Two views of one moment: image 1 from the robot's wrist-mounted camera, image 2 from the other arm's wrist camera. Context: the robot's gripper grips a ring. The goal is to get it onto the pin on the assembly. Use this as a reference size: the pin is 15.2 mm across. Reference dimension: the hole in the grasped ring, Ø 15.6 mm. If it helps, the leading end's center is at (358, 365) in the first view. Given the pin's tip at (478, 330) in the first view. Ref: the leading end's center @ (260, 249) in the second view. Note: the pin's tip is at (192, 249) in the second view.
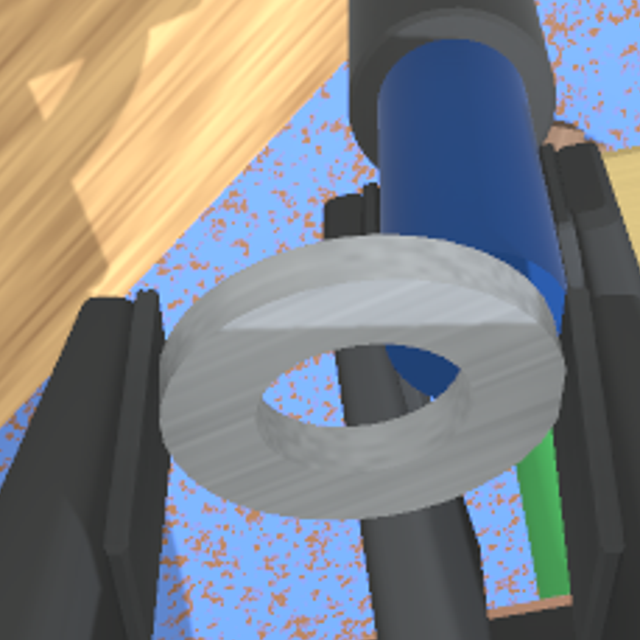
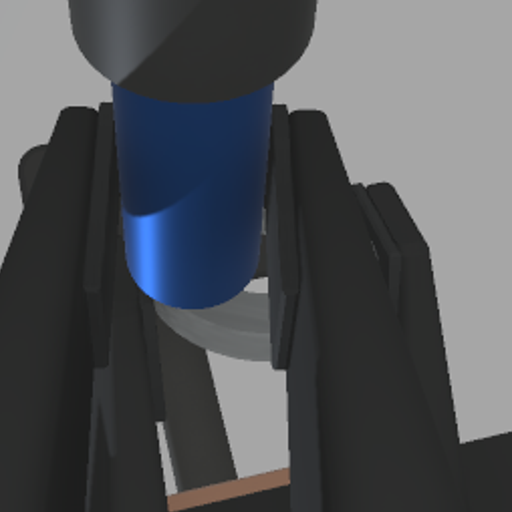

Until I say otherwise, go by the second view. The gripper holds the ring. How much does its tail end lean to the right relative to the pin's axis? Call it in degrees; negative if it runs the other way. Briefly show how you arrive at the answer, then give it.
Leading end at (260, 249)
10 mm back along its center line: (254, 308)
If it were straight, that would be at (257, 290)
The difference has a component of 1.9 px to the left
At about 7.75 px/mm, that's 1.9 / 7.75 = 0.2 mm
Its tail end leans asin(0.2 / 10) = 1° that way, so its leading end points to the right
Final answer: -1

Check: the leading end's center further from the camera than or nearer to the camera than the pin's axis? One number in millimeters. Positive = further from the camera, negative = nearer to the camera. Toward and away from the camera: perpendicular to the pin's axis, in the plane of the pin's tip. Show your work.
Leading end at (260, 249), pin at (192, 249)
Gap along the axis ≈ 9.5 mm
Pushed straight on, it lands at (264, 205)
Its miss has a component of 47.3 px further from the camera
Scale that way ≈ 7.35 px/mm
Offset = 47.3 / 7.35 = 6.4 mm
Final answer: 6.4

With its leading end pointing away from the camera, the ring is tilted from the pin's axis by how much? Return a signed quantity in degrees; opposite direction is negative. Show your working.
Leading end at (260, 249)
10 mm back along its center line: (254, 308)
If it were straight, that would be at (257, 290)
The difference has a component of 20.4 px nearer to the camera
At about 6.91 px/mm, that's 20.4 / 6.91 = 3.0 mm
Its tail end leans asin(3.0 / 10) = 17° that way, so its leading end points further from the camera
Final answer: 17

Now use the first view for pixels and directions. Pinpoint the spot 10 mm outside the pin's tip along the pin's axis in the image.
(487, 410)

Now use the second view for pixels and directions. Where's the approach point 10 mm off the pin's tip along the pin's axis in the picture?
(192, 293)

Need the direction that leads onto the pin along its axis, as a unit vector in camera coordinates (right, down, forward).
[0.00, -0.69, -0.73]

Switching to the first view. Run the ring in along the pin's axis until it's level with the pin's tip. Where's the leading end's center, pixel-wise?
(358, 291)
